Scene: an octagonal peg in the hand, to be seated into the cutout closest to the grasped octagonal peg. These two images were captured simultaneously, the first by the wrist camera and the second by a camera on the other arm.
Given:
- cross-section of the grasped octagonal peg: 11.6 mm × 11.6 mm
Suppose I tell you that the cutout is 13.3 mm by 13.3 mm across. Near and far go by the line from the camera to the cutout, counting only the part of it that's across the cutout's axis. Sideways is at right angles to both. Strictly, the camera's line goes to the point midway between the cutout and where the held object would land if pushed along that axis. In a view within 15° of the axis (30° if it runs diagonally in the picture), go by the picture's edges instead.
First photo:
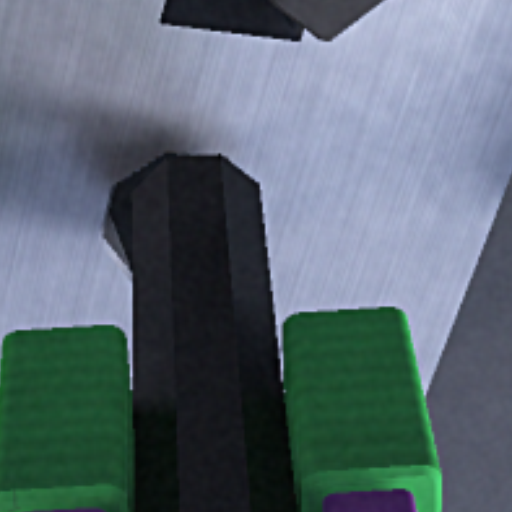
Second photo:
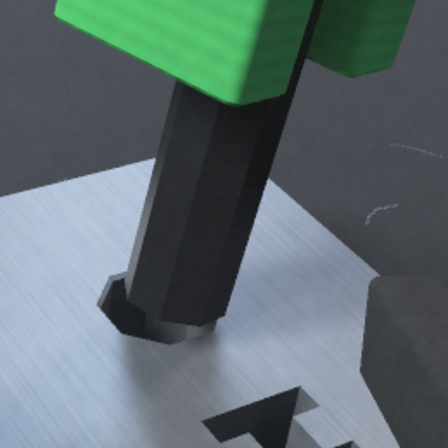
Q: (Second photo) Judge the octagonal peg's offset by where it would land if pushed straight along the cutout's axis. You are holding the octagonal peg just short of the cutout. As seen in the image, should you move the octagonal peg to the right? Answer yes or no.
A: No
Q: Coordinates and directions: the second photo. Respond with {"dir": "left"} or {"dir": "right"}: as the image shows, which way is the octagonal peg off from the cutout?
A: {"dir": "right"}
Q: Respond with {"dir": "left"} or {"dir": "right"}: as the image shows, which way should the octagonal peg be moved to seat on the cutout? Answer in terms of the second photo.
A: {"dir": "left"}
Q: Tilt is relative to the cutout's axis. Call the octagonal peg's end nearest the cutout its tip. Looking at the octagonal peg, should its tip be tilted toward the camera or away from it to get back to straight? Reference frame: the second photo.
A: away
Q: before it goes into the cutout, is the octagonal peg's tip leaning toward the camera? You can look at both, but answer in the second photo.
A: yes
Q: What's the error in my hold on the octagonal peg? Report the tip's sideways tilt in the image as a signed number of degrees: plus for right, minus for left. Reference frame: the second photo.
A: -7°
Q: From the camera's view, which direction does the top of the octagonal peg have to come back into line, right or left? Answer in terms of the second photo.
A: Left
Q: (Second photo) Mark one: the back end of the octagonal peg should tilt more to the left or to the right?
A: left
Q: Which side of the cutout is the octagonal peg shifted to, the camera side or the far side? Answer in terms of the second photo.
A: The camera side, 3 mm.
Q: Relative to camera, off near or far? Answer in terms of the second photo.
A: Near
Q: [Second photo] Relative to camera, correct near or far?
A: Far
